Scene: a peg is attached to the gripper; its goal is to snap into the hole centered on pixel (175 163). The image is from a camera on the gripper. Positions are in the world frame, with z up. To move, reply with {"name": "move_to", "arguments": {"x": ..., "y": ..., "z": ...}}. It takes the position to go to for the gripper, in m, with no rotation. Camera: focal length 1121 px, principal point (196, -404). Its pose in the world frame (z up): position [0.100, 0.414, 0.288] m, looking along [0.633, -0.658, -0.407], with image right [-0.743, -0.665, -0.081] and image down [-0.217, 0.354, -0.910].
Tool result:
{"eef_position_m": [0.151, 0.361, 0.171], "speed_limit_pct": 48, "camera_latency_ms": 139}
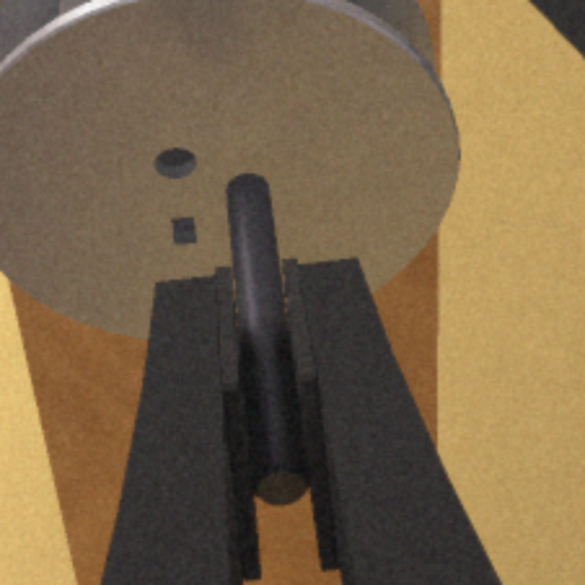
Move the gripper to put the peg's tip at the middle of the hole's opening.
{"name": "move_to", "arguments": {"x": 0.165, "y": 0.360, "z": 0.163}}
